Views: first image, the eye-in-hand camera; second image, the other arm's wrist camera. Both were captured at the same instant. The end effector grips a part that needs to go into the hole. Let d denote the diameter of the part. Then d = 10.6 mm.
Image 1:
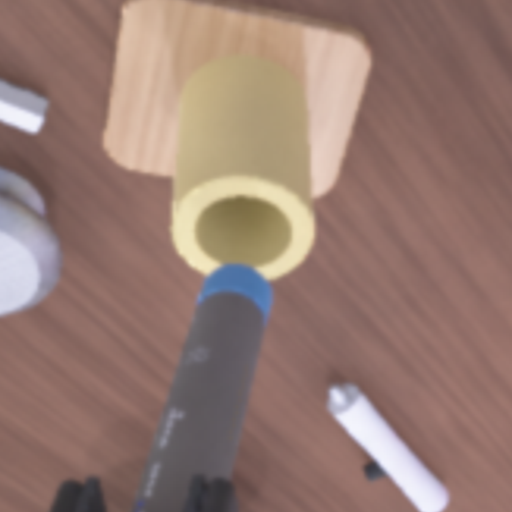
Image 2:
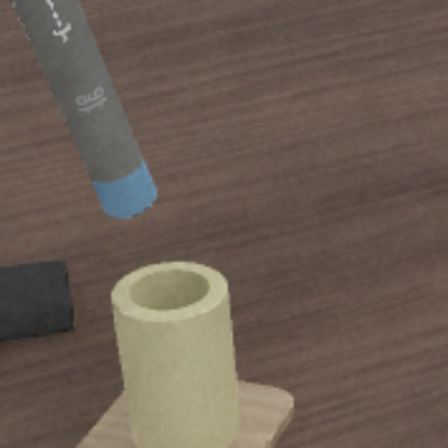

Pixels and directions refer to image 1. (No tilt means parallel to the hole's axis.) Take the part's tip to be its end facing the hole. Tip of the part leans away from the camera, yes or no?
Yes
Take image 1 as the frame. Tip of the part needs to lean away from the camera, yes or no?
No
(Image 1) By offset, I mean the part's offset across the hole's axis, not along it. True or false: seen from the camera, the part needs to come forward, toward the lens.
False
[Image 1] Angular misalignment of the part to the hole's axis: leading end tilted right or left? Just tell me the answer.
right
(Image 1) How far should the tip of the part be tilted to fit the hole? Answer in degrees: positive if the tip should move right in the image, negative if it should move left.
-7.8°
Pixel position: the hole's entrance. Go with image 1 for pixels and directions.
(243, 233)
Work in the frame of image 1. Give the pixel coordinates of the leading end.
(238, 289)
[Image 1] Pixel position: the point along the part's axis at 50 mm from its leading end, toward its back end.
(178, 506)
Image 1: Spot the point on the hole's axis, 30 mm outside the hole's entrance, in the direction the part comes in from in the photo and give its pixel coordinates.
(242, 365)
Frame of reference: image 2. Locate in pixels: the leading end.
(132, 205)
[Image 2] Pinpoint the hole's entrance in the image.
(169, 289)
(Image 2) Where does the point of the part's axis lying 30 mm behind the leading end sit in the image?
(72, 65)
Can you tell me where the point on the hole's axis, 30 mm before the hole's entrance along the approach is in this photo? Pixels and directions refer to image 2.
(151, 149)
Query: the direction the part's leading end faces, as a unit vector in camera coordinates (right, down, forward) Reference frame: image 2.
[0.26, 0.73, 0.64]
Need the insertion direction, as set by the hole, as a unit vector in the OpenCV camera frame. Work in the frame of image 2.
[0.04, 0.81, 0.58]
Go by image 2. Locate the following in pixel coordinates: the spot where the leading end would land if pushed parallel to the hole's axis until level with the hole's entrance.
(144, 289)
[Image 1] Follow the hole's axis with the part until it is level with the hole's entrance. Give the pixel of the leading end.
(239, 210)
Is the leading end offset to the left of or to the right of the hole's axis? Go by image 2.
left
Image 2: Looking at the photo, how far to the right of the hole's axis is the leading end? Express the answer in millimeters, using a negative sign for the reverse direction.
-4.9
